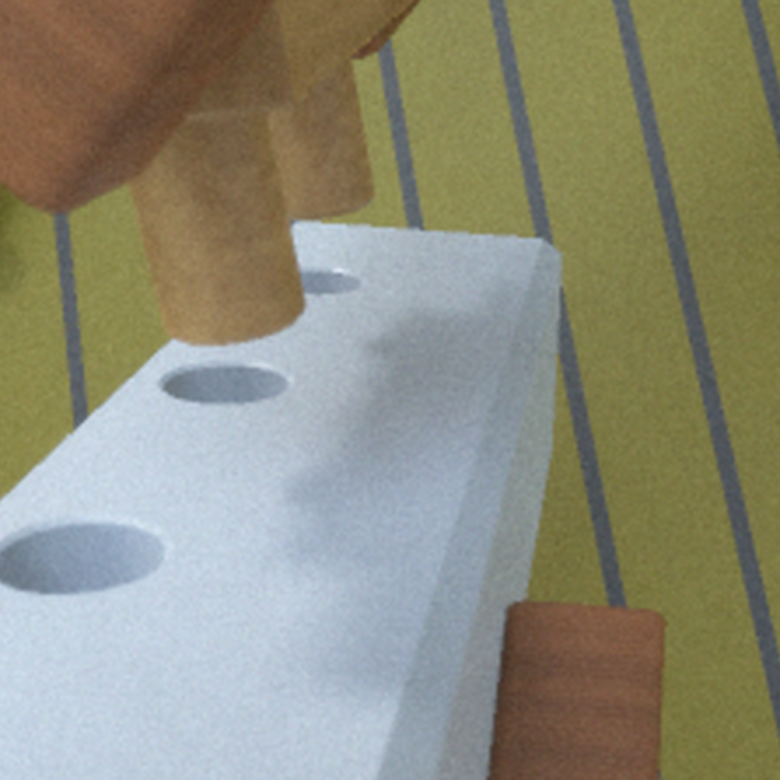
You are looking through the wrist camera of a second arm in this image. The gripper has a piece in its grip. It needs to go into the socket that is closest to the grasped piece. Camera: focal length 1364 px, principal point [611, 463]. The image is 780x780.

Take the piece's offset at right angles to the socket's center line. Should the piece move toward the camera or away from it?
away
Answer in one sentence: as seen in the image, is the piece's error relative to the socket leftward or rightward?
Its error is rightward.
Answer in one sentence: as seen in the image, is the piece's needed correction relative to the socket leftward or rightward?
Its needed correction is leftward.
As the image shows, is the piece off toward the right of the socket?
Yes
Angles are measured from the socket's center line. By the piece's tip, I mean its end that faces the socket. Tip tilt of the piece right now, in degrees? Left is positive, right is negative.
-10°
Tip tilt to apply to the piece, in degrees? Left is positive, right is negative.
+10°
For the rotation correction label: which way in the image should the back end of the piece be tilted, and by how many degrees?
Right, 10°
